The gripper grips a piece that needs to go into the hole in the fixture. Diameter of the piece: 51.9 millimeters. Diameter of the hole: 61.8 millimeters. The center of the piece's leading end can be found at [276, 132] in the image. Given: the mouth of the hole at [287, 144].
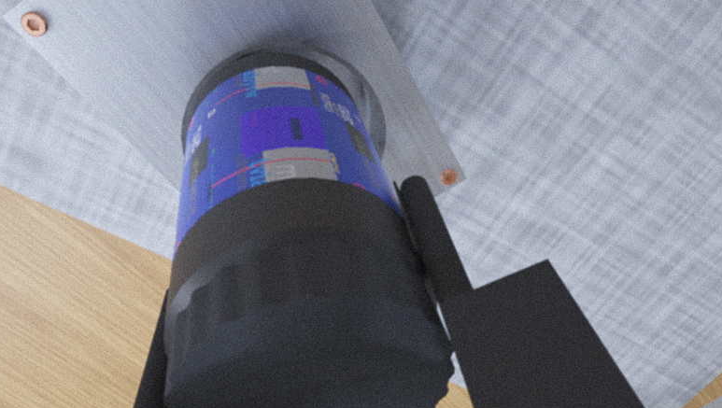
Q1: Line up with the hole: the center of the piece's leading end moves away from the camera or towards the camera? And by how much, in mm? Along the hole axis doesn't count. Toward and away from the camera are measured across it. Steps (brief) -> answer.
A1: Leading end at [276, 132], hole at [287, 144]
Gap along the axis ≈ 4.3 mm
Pushed straight in, it lands at [275, 126]
Its miss has a component of 18.8 px towards the camera
Scale that way ≈ 2.84 px/mm
Offset = 18.8 / 2.84 = 6.6 mm
Final answer: 6.6 mm away
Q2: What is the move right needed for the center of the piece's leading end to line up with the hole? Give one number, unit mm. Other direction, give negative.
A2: 2.9
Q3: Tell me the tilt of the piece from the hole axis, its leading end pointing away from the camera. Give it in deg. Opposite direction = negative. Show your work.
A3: If it were straight, the piece would be seen about 26° from end-on
It's seen about 28° from end-on
Its rear end leans 28 - 26 = 2° away from the camera, so its leading end points towards the camera
Final answer: -2
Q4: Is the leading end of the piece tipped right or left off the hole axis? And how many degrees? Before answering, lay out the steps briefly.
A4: Leading end at [276, 132]
50 mm back along its center line: [291, 231]
If it were straight, that would be at [286, 226]
The difference has a component of 4.2 px right
At about 4.26 px/mm, that's 4.2 / 4.26 = 1.0 mm
Its rear end leans asin(1.0 / 50) = 1° that way, so its leading end points left
Final answer: 1° left
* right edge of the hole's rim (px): [380, 134]
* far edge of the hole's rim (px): [296, 221]
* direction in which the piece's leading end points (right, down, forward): [-0.19, -0.60, 0.77]
